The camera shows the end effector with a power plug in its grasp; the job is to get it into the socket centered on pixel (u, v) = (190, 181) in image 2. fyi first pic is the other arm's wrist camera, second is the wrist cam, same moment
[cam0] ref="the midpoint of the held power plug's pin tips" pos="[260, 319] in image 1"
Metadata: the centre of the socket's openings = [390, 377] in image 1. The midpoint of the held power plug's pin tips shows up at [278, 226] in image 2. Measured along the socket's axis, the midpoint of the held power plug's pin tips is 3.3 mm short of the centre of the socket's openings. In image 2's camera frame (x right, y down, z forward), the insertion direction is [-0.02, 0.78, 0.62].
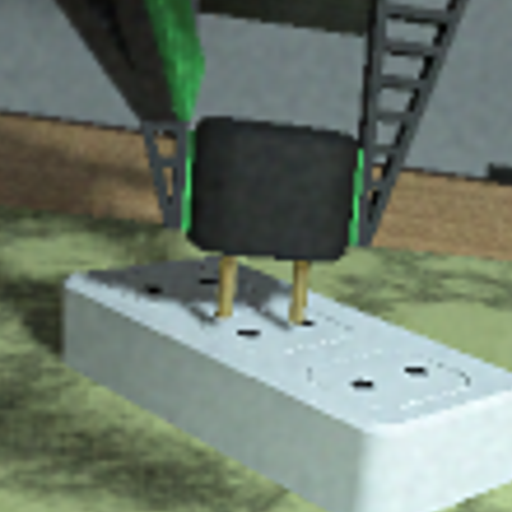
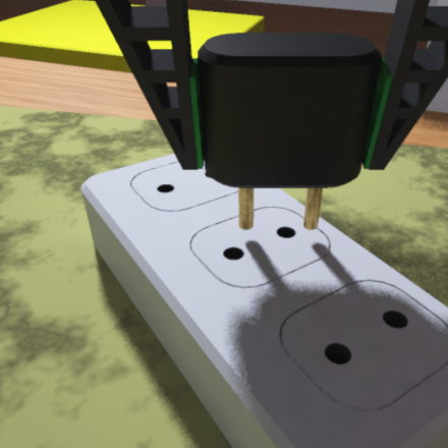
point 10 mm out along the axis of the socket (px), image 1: [394, 339]
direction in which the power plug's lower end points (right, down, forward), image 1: [-0.15, 0.95, 0.27]
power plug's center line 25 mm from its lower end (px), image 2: [282, 149]
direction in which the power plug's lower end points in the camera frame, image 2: [0.00, 0.77, 0.64]
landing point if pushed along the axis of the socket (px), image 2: [277, 235]
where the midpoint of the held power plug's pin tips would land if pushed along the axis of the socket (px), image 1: [259, 331]
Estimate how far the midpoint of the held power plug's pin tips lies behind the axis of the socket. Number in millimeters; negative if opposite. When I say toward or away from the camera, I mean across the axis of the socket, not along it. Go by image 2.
-32.2
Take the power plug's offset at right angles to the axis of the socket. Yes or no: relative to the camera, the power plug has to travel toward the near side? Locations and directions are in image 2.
No
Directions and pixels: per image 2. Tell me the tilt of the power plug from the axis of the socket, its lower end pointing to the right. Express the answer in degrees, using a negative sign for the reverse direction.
1.3
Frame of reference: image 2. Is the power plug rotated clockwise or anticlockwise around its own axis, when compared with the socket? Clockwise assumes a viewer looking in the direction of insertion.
clockwise
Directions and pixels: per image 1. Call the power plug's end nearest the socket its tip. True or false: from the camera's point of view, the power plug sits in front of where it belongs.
False
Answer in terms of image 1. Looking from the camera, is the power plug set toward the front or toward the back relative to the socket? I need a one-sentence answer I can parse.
It is set toward the back.
